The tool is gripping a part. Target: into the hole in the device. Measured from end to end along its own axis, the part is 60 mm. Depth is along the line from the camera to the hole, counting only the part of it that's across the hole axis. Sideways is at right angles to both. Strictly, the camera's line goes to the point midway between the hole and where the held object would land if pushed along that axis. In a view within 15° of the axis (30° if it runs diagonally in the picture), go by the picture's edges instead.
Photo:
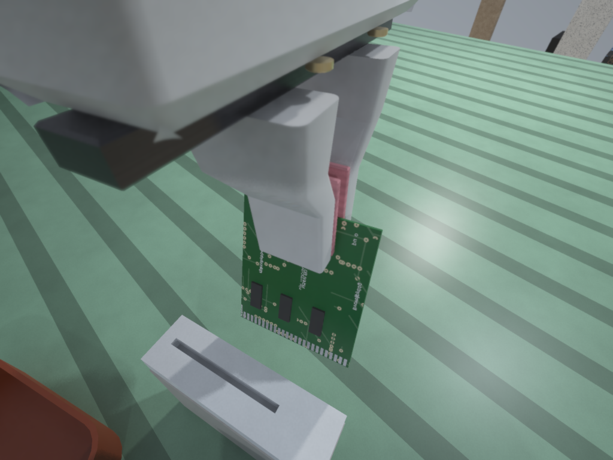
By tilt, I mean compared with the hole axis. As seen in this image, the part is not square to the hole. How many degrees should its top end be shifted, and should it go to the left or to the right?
12 degrees, to the left
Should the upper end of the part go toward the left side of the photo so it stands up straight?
Yes
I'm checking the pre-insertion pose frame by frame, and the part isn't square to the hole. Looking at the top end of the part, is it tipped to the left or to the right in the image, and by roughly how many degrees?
To the right, about 12°
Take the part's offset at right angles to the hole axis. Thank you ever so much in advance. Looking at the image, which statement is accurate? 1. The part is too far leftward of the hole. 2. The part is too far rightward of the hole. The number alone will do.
2
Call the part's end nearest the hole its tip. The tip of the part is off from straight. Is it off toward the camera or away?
toward
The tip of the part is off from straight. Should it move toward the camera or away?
away
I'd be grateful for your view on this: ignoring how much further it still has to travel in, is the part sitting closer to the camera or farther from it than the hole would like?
farther
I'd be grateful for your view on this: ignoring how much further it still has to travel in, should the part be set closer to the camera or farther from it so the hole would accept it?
closer
